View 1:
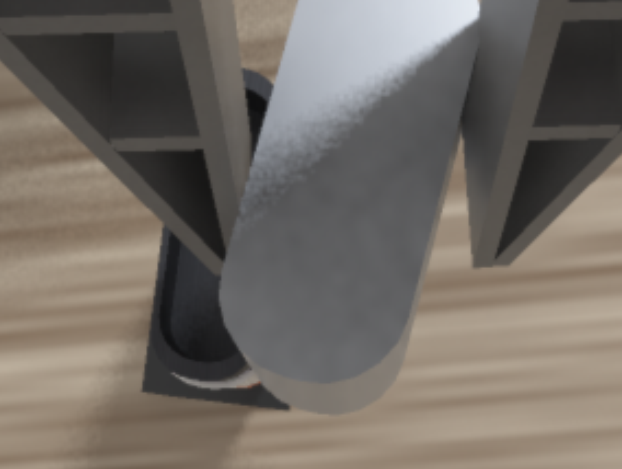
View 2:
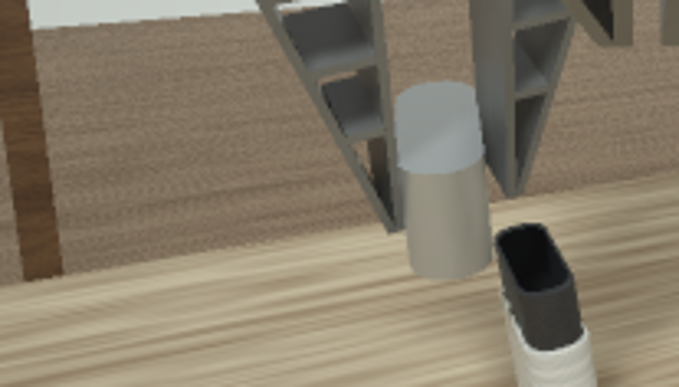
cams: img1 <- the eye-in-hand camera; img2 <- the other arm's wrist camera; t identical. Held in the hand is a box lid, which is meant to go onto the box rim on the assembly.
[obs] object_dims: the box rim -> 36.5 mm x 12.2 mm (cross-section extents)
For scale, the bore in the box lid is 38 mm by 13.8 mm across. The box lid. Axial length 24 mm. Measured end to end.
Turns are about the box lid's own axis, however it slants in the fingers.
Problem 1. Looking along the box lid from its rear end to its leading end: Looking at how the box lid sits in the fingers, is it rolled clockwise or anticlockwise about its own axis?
Clockwise
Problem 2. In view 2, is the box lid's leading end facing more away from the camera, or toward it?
Away
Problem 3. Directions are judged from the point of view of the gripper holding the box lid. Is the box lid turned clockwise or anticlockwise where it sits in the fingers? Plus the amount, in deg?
16° clockwise
